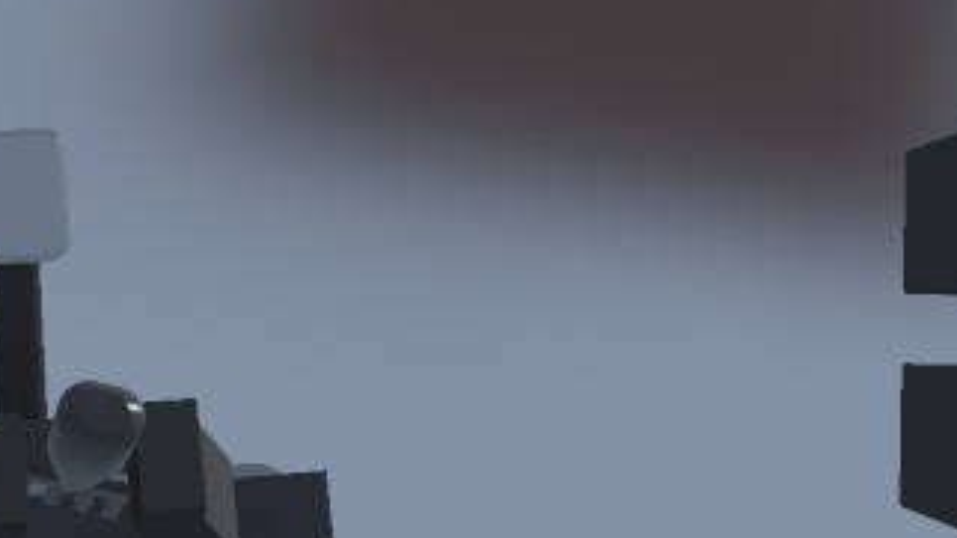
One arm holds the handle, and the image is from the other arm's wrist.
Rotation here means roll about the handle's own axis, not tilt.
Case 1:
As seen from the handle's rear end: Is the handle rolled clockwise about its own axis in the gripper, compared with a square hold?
no
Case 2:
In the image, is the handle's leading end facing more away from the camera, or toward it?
toward
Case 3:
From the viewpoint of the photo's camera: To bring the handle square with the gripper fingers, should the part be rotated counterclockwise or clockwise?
counterclockwise
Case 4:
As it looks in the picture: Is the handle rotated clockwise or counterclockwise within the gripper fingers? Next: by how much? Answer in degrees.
clockwise, 17 degrees
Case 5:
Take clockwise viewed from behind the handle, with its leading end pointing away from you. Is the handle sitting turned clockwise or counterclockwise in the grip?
counterclockwise
